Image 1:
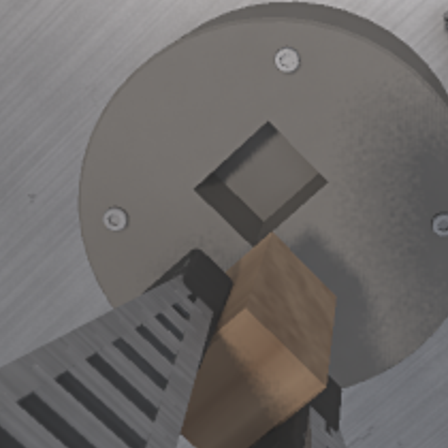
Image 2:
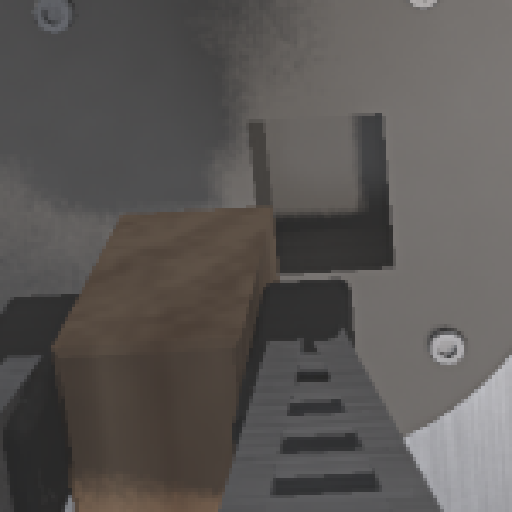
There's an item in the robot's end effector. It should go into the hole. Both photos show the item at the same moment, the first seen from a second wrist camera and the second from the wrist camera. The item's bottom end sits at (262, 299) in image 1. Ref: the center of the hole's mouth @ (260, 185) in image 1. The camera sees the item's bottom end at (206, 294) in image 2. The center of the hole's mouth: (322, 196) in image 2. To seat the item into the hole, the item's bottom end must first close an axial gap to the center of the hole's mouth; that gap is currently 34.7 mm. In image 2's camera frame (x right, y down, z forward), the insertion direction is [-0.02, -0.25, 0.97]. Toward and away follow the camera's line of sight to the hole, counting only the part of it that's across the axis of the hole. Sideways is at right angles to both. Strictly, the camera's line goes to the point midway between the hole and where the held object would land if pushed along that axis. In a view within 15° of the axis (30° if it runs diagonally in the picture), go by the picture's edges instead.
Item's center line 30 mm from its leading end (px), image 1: (233, 392)
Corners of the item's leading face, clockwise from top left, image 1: (193, 303), (272, 235), (331, 295), (252, 360)
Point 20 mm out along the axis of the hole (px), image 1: (245, 220)
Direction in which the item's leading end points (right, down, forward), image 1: [-0.03, -0.27, 0.96]
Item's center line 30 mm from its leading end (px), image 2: (158, 448)
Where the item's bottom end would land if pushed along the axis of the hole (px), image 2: (247, 183)
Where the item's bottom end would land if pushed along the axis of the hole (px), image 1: (285, 225)
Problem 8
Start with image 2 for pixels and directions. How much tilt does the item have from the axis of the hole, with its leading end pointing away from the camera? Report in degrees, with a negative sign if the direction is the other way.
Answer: -1
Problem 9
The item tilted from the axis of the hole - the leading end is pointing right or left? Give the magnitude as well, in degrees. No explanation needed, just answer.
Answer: Left, 1°
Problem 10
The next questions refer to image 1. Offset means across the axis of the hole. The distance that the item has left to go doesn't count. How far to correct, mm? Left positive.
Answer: 7 mm
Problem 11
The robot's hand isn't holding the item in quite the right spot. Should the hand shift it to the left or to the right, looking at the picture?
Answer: It should shift it to the left.
